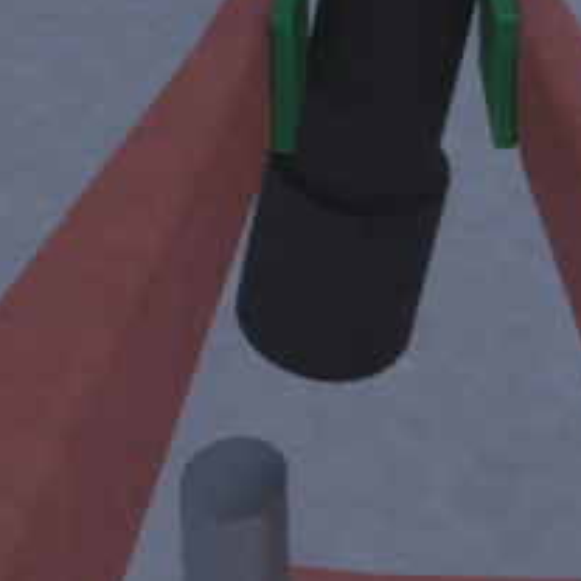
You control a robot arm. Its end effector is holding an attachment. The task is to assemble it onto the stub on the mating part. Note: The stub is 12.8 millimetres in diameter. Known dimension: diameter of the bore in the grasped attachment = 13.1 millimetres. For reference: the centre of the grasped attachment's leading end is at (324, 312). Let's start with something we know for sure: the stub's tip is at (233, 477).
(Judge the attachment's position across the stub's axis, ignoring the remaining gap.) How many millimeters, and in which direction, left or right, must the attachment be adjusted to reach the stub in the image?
11.4 mm, left
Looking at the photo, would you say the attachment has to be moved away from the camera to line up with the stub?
No
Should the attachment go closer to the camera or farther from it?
Closer
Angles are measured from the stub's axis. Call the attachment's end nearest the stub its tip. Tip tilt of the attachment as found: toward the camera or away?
As found, the tip is tilted 6° away from the camera.
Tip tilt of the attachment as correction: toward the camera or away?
As correction, the tip should be tilted 6° toward the camera.
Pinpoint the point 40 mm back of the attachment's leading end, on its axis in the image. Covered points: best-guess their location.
(389, 32)
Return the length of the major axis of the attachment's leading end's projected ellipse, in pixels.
178 px
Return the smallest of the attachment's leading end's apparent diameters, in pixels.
130 px
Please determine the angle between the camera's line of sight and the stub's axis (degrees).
48 degrees
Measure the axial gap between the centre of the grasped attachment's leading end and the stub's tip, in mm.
14.4 mm
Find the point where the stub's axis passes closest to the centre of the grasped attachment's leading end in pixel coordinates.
(230, 370)
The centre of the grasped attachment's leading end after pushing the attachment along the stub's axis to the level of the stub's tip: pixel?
(325, 413)
